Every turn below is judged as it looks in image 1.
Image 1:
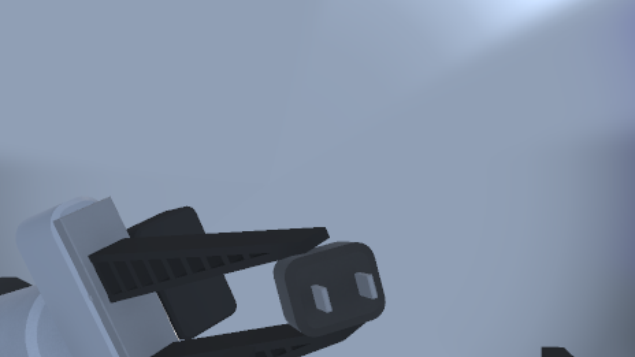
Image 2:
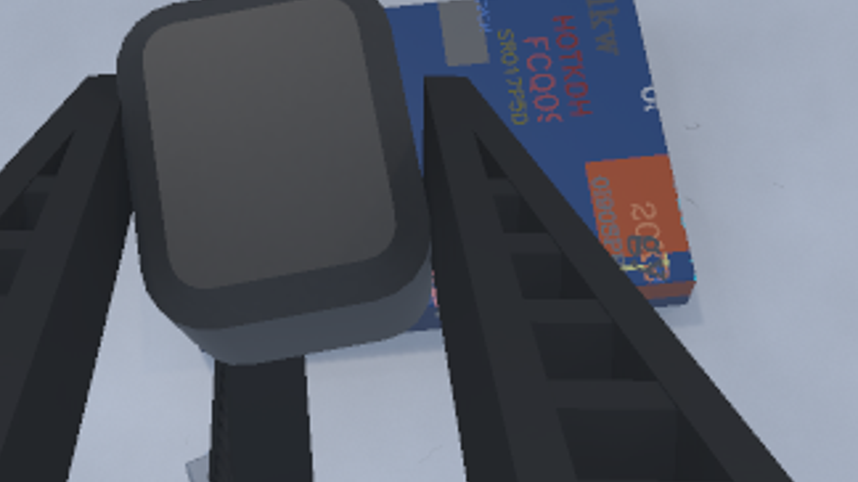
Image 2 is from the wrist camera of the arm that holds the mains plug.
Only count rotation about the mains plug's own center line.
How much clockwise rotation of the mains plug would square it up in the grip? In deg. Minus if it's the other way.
-10

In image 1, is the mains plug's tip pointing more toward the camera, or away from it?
Toward

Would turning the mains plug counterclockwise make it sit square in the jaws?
Yes
